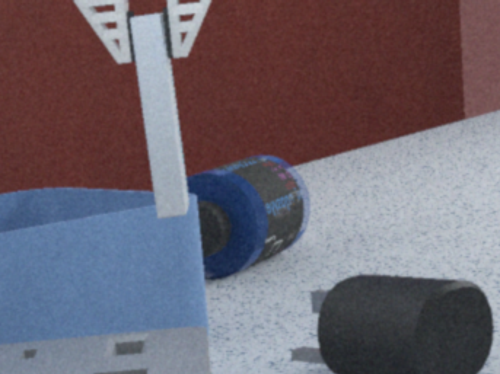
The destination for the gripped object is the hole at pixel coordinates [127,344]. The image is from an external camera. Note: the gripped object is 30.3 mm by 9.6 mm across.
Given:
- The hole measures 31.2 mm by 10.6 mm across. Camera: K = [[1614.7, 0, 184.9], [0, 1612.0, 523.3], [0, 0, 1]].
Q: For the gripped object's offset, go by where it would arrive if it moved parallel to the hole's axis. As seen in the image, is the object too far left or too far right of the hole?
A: Too far right
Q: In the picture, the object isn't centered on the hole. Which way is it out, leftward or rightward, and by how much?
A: Rightward, 21.0 mm
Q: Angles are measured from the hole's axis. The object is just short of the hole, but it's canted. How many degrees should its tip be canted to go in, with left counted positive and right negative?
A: +2°
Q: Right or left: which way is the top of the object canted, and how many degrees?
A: Left, 2 degrees
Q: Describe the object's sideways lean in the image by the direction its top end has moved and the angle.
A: Left, 2°
